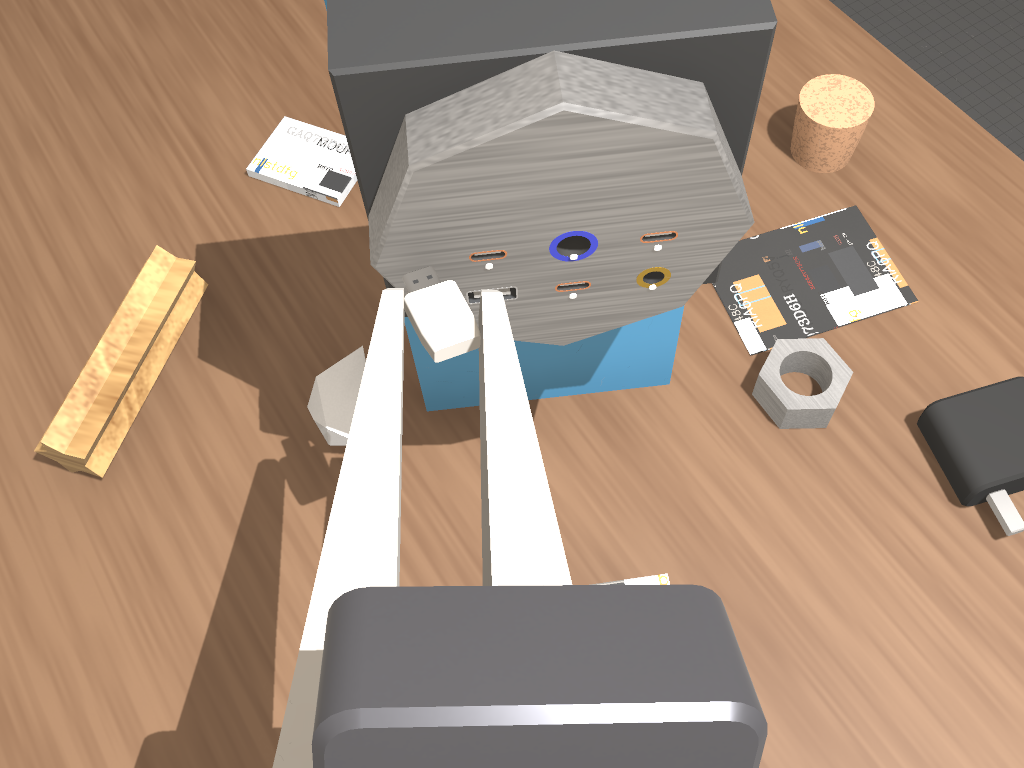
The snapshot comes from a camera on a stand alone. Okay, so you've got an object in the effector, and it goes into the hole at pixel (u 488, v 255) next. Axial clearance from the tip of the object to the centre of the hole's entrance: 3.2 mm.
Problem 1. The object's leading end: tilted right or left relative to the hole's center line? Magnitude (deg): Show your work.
Leading end at (417, 272)
20 mm back along its center line: (450, 334)
If it were straight, that would be at (422, 341)
The difference has a component of 28.5 px right
At about 4.25 px/mm, that's 28.5 / 4.25 = 6.7 mm
Its tail end leans asin(6.7 / 20) = 20° that way, so its leading end points left
=> Left, 20°
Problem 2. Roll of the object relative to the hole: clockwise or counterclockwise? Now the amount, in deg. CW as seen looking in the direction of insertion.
Clockwise, 7°
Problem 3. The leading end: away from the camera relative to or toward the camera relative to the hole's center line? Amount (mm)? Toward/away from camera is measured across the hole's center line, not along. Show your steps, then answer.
Leading end at (417, 272), hole at (488, 255)
Gap along the axis ≈ 3.2 mm
Pushed straight in, it lands at (416, 262)
Its miss has a component of 0.3 px away from the camera
Scale that way ≈ 2.44 px/mm
Offset = 0.3 / 2.44 = 0.1 mm
=> Away, 0.1 mm
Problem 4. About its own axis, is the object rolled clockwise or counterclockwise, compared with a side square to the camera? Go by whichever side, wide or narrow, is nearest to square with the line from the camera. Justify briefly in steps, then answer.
Across its leading end, its midline runs from (401, 277) to (432, 267)
Square to the camera, that would run from (402, 280) to (432, 264)
So it's rolled about 17° clockwise
=> Clockwise
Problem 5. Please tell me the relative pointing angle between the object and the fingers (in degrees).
23°
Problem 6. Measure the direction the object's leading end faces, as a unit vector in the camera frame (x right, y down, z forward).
[-0.43, -0.78, 0.45]
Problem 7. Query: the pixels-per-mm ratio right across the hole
4.0
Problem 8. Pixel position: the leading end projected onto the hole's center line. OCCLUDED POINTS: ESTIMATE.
(489, 266)
